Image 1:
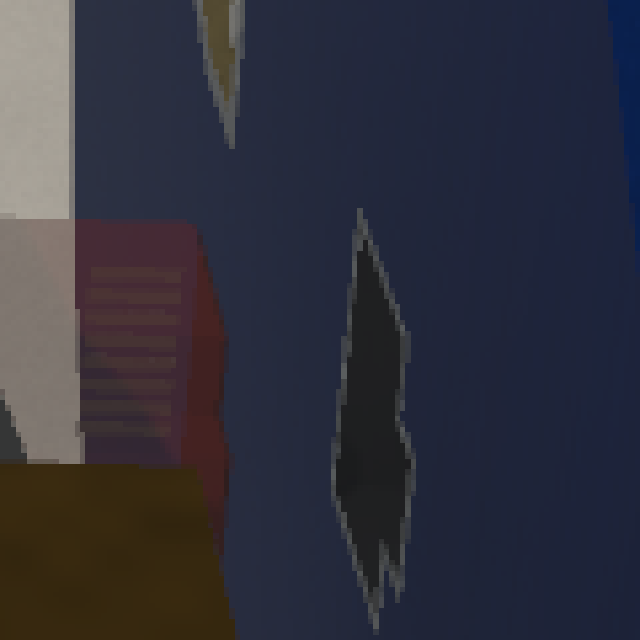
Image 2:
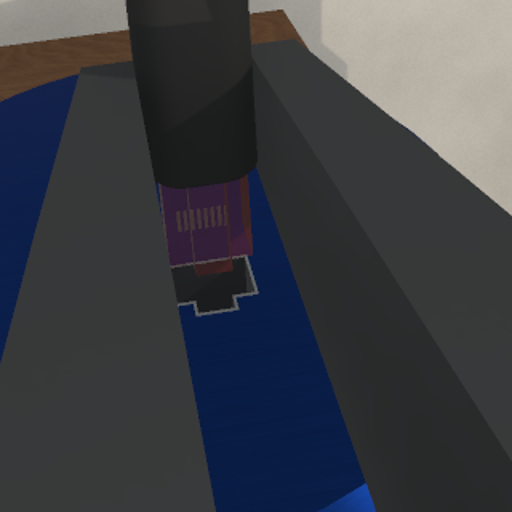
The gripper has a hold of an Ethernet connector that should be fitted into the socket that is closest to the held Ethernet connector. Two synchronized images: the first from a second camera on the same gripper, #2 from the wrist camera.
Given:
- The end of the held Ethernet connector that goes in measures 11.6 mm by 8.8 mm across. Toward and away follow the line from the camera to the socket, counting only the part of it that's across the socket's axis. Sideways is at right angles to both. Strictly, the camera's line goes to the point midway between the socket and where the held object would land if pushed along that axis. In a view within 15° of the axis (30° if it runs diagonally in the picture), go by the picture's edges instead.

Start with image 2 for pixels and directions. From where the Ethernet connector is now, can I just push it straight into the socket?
Yes. It's lined up and straight, so slide it straight in.
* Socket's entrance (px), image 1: (368, 416)
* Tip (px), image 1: (202, 412)
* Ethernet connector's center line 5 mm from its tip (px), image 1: (68, 408)
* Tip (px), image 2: (207, 246)
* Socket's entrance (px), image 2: (209, 280)
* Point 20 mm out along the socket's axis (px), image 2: (200, 166)
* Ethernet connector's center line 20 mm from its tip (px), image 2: (196, 125)
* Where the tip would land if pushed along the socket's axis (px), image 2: (210, 280)
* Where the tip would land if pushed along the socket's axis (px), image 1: (368, 415)
